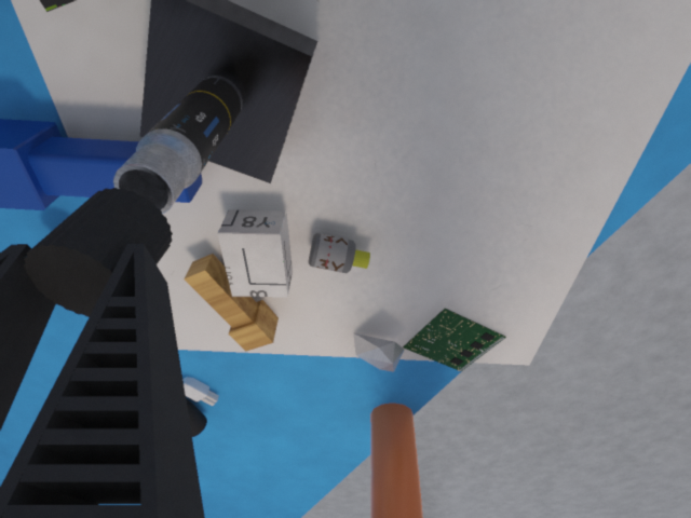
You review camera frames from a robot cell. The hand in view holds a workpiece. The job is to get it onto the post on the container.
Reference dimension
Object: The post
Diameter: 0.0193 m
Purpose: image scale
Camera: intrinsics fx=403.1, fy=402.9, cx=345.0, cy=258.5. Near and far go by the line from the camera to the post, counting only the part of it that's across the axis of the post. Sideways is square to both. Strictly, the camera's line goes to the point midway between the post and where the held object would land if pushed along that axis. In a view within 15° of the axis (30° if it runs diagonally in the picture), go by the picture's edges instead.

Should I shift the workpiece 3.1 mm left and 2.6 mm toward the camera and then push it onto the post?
Not yet. Swing the workpiece's back end 3 degrees right and 4 degrees toward the camera, pivoting on its leading end. Then make that move, and push it straight on.

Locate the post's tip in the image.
(143, 191)

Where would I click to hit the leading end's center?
(131, 224)

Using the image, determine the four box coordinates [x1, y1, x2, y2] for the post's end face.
[113, 164, 173, 216]

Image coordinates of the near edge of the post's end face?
(158, 173)

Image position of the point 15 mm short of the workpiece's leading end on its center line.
(103, 254)

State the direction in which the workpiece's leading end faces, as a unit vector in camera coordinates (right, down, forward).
[0.11, -0.64, 0.76]

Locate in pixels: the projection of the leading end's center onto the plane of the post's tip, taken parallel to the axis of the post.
(148, 202)

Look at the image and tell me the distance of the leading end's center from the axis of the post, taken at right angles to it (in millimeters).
4.1 mm
